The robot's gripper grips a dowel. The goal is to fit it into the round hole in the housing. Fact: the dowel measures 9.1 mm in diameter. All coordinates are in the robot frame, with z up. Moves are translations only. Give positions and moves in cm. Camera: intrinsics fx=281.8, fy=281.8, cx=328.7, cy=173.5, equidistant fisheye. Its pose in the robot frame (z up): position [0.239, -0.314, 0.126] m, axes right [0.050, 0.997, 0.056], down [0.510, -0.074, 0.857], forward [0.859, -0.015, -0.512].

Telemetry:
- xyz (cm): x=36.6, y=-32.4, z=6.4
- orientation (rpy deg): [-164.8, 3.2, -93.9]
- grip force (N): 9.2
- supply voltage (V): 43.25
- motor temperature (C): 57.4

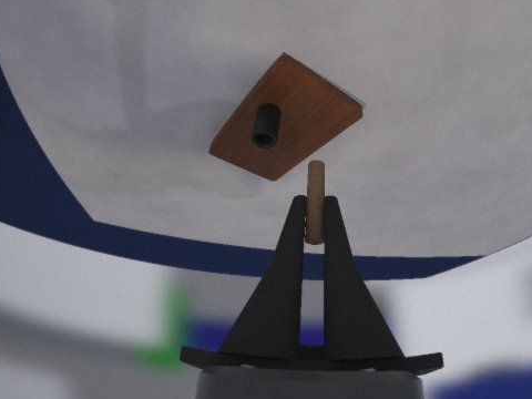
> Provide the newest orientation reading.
[-164.8, 3.2, -93.9]
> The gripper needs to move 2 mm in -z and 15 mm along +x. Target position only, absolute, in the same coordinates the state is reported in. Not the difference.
x=38.1, y=-32.4, z=6.2
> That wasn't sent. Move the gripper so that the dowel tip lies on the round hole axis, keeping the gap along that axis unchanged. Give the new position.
x=35.4, y=-35.2, z=6.2
